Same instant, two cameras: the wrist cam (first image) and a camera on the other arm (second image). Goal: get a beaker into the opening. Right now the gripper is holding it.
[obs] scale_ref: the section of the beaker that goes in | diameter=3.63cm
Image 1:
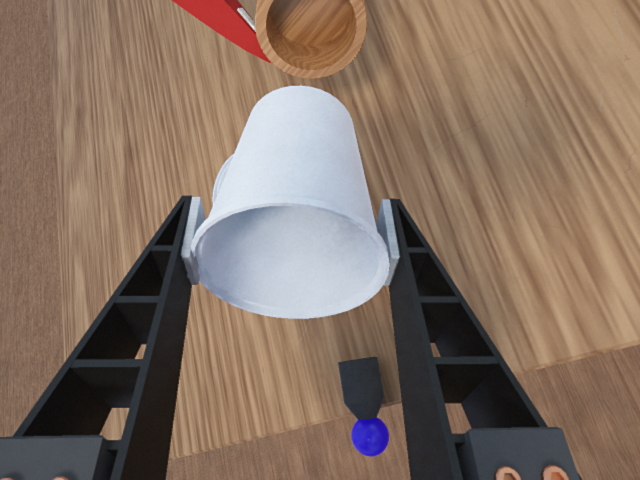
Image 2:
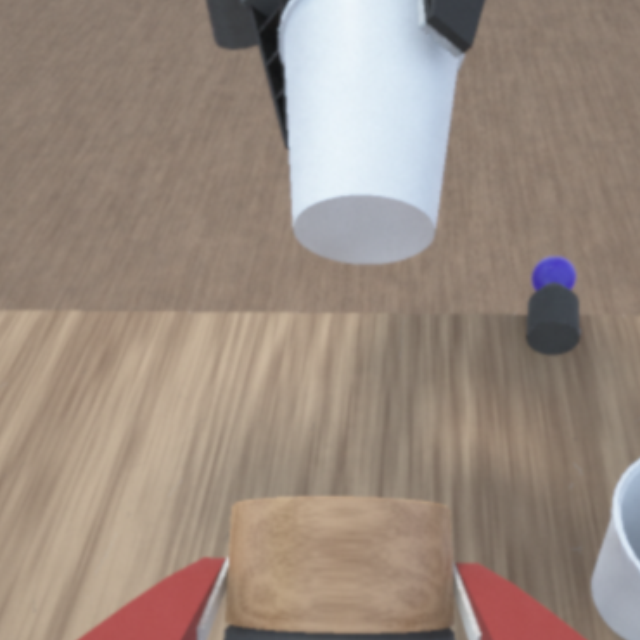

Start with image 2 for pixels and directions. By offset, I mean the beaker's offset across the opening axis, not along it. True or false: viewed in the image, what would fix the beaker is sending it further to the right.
False

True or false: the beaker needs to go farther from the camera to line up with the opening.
True

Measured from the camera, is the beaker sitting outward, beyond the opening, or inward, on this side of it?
Inward

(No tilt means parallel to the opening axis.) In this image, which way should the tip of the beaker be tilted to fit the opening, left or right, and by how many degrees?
Right, 2.0 degrees

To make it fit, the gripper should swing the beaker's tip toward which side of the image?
Right

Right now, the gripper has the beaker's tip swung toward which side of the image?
Left

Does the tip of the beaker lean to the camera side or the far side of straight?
It leans to the far side, by 2.4°.

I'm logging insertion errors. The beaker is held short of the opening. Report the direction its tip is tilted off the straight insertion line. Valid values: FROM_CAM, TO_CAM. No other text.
FROM_CAM

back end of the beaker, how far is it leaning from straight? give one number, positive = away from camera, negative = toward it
-2.4°
